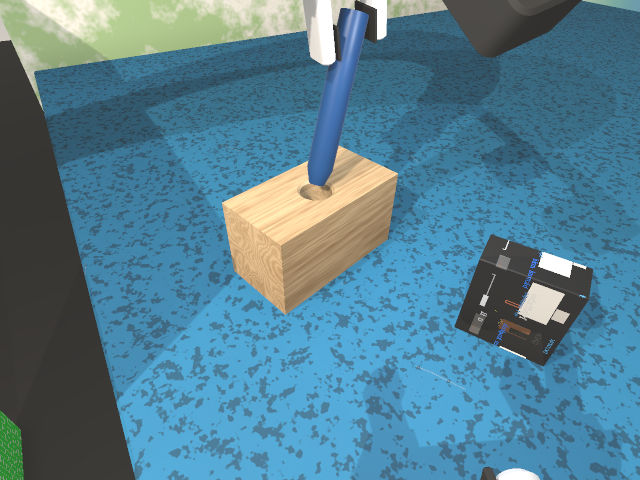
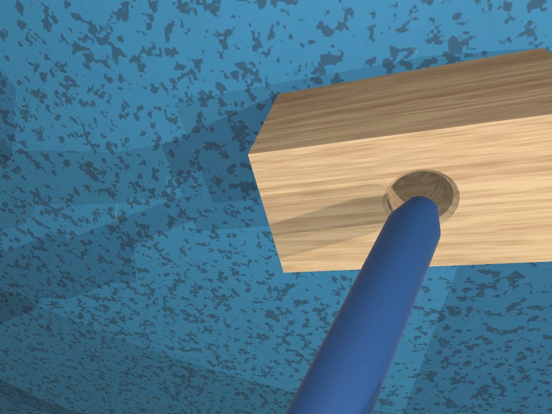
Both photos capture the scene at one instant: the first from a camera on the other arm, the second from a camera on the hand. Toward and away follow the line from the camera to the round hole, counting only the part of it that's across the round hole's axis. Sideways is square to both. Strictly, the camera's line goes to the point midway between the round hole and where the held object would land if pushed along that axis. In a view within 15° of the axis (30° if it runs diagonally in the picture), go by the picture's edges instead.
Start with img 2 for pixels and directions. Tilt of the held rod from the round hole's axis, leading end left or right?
Right
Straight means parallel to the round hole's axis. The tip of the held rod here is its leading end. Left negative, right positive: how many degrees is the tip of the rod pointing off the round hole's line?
22.8°
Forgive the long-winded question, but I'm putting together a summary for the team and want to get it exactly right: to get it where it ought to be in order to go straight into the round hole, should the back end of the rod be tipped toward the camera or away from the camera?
Toward
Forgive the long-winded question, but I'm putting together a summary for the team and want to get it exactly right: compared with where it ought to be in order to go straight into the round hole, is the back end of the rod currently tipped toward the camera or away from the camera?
Away
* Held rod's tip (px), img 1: (316, 183)
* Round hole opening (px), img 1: (316, 189)
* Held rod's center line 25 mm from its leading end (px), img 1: (324, 145)
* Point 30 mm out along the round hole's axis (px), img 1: (316, 149)
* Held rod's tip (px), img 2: (422, 208)
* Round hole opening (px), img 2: (420, 201)
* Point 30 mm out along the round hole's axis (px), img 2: (432, 260)
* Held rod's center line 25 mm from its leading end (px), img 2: (397, 261)
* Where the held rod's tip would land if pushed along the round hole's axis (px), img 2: (420, 199)
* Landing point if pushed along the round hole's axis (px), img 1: (316, 189)
